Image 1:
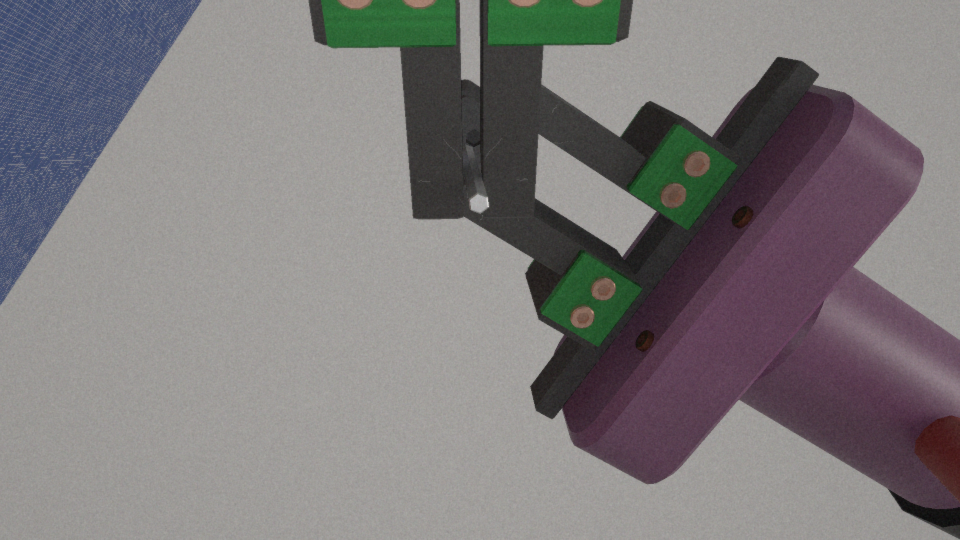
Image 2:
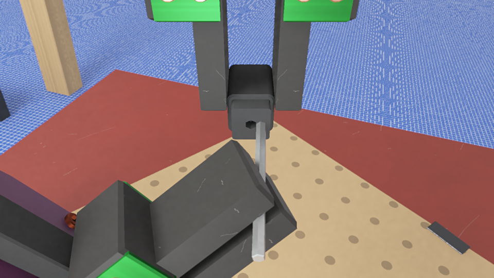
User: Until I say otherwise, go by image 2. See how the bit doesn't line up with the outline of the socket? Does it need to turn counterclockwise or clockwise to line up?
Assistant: clockwise
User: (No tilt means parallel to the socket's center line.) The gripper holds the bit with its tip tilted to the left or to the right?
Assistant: The tip is tilted to the right.
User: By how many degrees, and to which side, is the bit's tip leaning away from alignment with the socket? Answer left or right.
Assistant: 2 degrees, right
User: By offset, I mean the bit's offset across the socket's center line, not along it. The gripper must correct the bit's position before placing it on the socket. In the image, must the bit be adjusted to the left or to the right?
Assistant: To the left
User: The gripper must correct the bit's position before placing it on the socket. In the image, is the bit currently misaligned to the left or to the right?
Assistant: To the right
